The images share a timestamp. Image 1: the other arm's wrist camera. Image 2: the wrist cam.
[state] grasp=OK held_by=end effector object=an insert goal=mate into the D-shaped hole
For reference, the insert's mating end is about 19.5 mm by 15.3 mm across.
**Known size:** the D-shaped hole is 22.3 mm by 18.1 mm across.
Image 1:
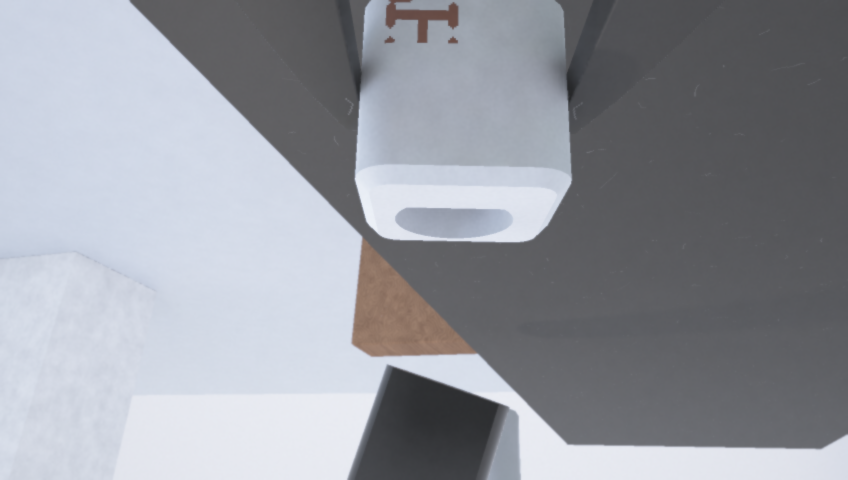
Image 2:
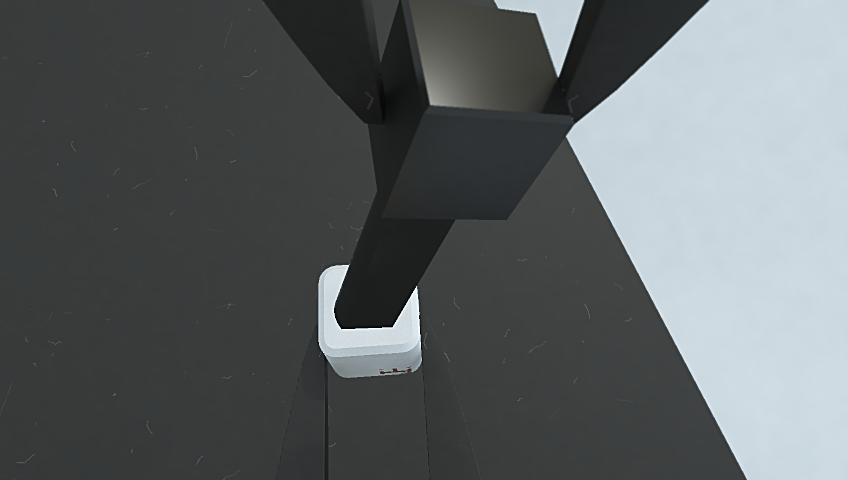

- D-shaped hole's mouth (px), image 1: (453, 220)
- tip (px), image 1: (447, 385)
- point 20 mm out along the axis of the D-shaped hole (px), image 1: (452, 326)
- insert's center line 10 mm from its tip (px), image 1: (426, 450)
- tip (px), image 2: (365, 311)
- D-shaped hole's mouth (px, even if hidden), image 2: (370, 299)
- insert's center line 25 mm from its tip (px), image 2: (383, 274)
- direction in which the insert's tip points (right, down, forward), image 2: [-0.28, 0.51, 0.82]
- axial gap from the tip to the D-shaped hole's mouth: 31.5 mm
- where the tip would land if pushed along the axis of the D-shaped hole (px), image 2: (374, 339)
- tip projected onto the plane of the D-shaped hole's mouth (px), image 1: (450, 190)
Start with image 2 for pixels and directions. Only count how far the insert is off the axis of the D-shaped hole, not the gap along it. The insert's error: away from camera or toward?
Toward the camera.
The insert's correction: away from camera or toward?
Away from the camera.
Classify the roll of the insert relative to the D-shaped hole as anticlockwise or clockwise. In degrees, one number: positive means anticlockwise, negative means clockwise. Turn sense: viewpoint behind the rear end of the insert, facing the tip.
5
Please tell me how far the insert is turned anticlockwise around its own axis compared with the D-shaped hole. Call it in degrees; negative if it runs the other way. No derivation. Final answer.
5
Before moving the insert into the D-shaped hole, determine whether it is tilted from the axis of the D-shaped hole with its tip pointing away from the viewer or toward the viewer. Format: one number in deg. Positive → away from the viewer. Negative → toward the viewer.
-1
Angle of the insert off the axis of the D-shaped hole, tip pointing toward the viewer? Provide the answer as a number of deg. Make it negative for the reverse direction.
1
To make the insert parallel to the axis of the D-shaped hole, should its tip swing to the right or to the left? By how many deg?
18° right
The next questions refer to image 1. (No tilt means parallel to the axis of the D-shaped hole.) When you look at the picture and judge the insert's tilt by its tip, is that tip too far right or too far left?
The tip is too far right.
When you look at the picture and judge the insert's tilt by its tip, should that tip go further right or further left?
The tip should go further left.
